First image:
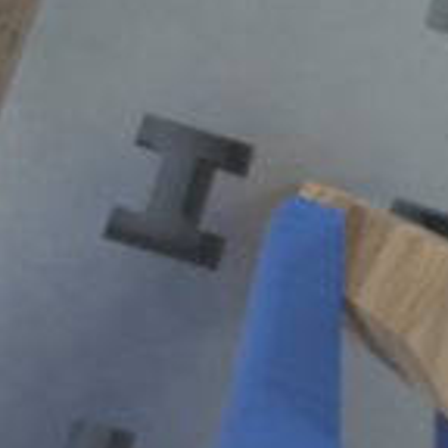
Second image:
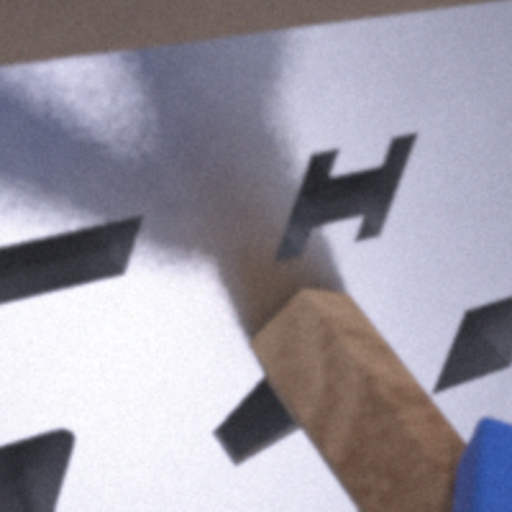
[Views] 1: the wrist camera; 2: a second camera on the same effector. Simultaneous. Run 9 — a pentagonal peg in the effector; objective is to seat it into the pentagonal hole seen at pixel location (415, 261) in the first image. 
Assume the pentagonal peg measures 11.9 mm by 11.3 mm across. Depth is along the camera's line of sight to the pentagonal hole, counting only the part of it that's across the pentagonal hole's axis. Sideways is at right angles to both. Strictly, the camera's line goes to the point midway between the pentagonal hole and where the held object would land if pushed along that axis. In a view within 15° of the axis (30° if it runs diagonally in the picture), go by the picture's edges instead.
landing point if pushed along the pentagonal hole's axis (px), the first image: (321, 236)
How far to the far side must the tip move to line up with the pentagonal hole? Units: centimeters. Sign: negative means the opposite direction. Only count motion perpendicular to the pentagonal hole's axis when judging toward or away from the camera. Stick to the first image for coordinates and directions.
1.1
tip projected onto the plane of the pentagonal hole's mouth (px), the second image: (297, 328)
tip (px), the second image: (299, 330)
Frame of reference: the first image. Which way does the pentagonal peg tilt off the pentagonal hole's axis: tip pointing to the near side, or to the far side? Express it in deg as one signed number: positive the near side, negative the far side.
1
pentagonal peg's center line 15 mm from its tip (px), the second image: (379, 439)
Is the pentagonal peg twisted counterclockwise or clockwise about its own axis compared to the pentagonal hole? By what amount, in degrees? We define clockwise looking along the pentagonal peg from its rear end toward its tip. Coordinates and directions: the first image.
3° clockwise
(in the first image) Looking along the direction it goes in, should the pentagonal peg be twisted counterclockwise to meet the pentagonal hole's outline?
Yes.
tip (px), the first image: (321, 236)
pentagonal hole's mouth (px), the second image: (269, 412)
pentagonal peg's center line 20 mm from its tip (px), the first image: (366, 265)
